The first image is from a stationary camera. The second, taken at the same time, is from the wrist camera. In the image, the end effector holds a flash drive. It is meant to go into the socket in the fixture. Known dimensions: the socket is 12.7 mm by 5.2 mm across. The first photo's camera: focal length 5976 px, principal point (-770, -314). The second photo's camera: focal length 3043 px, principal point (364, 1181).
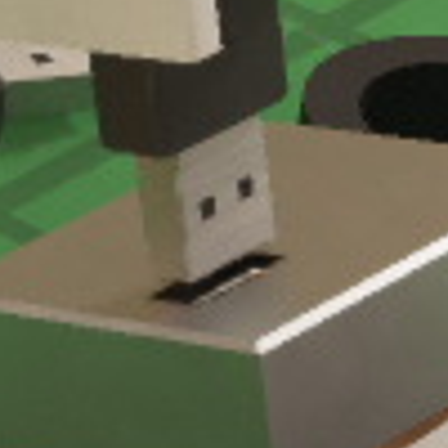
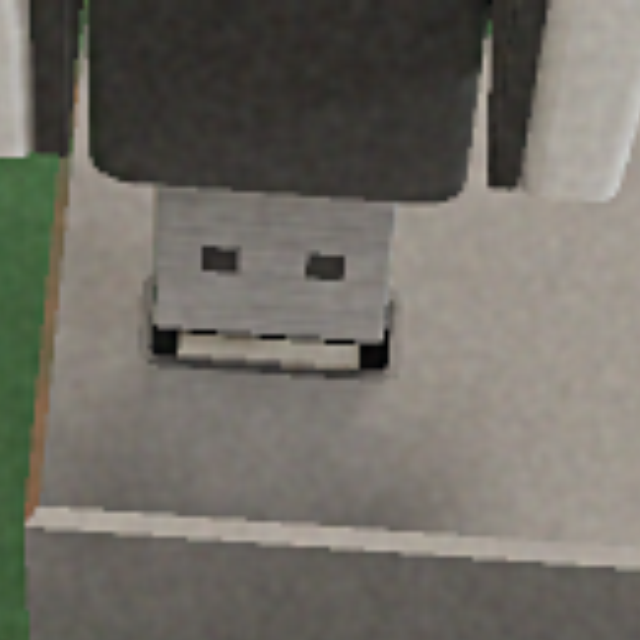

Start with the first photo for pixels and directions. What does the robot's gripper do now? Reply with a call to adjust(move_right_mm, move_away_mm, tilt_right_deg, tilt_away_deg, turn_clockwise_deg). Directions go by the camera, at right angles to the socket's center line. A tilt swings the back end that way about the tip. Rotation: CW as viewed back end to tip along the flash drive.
adjust(0.1, 0.0, 0, 0, 0)
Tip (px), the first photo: (213, 258)
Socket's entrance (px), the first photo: (216, 277)
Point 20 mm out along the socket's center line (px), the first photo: (187, 52)
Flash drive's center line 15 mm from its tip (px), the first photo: (191, 90)
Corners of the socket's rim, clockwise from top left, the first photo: (146, 298), (237, 250), (286, 257), (195, 306)
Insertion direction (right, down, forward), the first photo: [0.16, 0.96, 0.21]
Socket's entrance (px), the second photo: (270, 326)
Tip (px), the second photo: (270, 303)
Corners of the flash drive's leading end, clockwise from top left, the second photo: (158, 261), (386, 277), (383, 346), (153, 329)
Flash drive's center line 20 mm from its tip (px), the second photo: (287, 15)
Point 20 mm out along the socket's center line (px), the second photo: (287, 44)
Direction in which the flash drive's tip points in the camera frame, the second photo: [-0.07, 0.40, 0.91]
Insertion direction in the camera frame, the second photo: [-0.07, 0.40, 0.91]
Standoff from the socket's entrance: 0.17 cm
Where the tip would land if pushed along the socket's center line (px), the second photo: (269, 325)
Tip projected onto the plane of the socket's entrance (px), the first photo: (215, 278)
